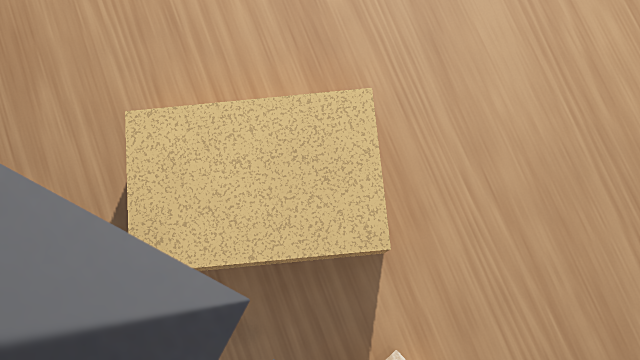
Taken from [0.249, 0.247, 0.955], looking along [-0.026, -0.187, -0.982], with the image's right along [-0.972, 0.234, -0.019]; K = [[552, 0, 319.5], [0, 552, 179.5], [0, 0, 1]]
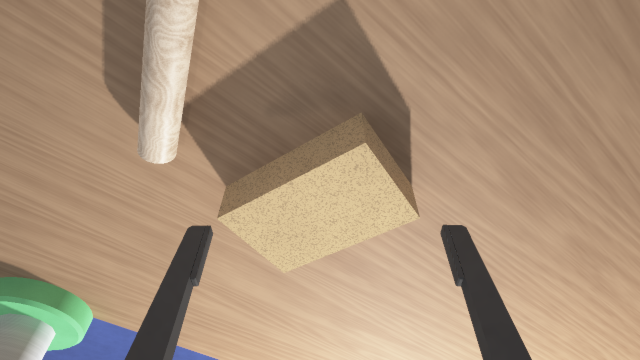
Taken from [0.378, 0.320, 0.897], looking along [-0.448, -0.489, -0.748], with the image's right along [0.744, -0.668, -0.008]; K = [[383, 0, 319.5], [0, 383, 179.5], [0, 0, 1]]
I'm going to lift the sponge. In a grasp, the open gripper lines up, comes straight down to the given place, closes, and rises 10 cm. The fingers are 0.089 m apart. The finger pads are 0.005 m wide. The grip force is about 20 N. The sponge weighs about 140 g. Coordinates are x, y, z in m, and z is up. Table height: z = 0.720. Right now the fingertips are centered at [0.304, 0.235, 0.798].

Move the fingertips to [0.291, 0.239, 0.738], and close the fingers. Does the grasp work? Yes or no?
No

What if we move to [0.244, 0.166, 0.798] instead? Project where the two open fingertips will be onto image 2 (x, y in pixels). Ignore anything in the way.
[246, 338] and [408, 339]

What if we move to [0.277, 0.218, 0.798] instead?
[206, 273] and [407, 273]

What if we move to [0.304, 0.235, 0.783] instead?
[220, 200] and [432, 199]

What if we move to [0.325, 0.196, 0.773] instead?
[319, 209] and [511, 208]

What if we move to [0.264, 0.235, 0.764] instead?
[179, 210] and [355, 210]

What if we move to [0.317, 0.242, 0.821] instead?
[204, 252] and [483, 252]
